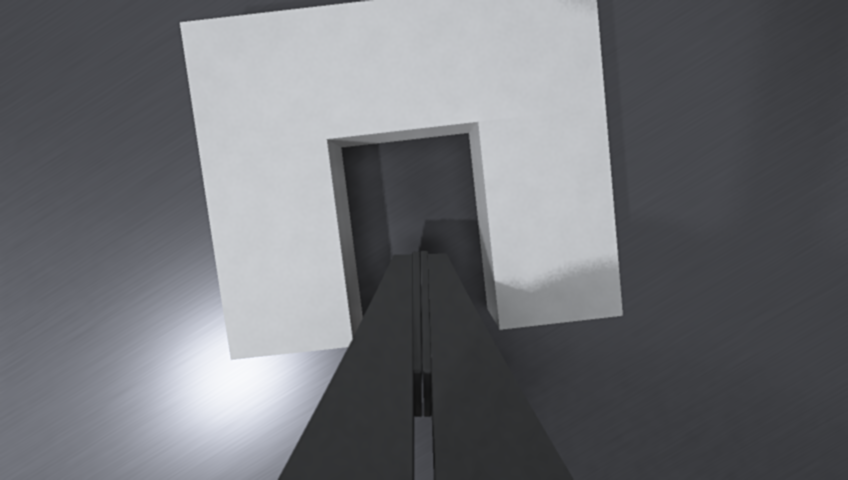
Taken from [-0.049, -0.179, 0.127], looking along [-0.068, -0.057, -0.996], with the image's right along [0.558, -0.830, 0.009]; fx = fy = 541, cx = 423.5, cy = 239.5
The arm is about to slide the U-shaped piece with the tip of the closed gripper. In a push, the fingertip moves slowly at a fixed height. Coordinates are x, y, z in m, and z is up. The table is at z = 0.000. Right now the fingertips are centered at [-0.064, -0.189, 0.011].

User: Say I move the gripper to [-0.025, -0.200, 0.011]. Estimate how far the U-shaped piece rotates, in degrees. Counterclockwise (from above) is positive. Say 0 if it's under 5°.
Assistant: 29
